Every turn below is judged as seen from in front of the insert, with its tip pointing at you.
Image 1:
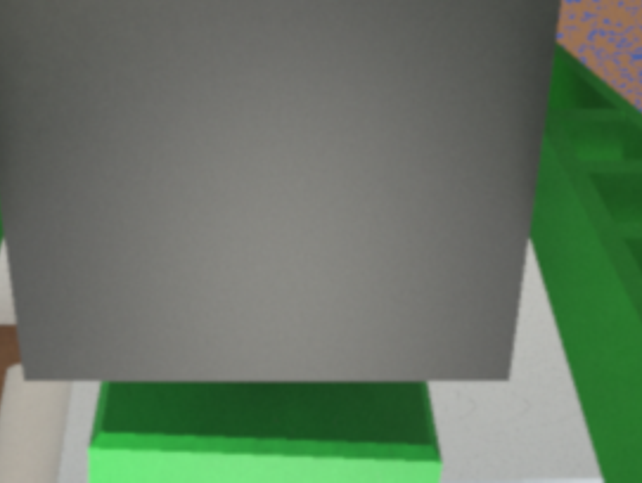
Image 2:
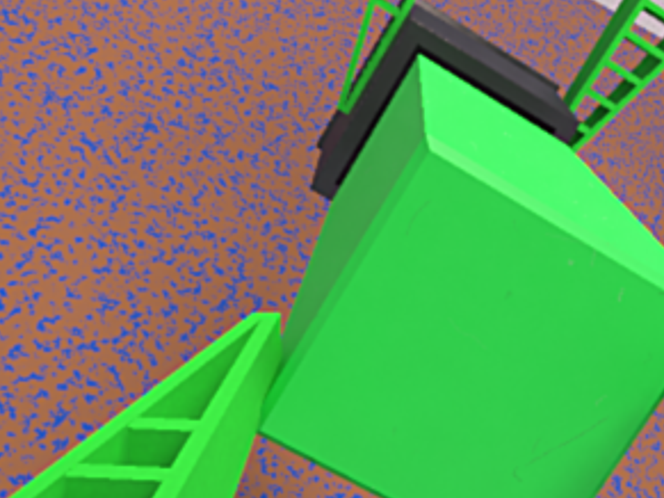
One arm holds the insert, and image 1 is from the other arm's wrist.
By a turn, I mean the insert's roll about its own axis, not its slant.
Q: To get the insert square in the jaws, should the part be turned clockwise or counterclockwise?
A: clockwise
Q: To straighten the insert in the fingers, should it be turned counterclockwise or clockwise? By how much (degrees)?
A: clockwise, 29 deg
